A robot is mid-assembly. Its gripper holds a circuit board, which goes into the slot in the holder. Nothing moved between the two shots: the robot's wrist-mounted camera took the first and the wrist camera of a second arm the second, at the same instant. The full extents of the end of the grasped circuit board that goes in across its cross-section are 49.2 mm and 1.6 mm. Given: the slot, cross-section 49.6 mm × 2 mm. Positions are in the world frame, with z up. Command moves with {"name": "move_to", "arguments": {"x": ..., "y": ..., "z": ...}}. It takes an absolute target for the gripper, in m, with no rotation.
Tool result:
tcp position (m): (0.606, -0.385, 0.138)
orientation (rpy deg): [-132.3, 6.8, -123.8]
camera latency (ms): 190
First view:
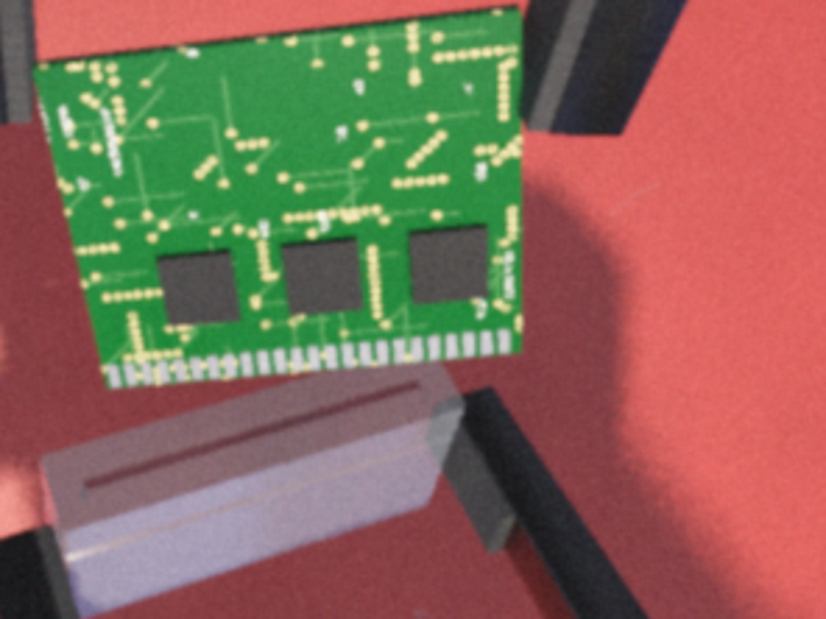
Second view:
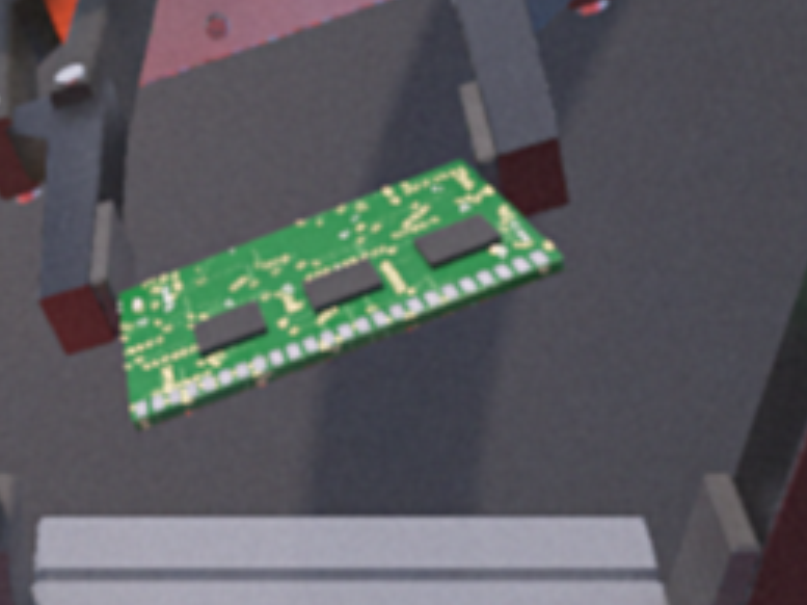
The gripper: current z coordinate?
0.138 m

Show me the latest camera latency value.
190 ms

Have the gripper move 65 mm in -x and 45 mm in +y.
{"name": "move_to", "arguments": {"x": 0.541, "y": -0.340, "z": 0.138}}
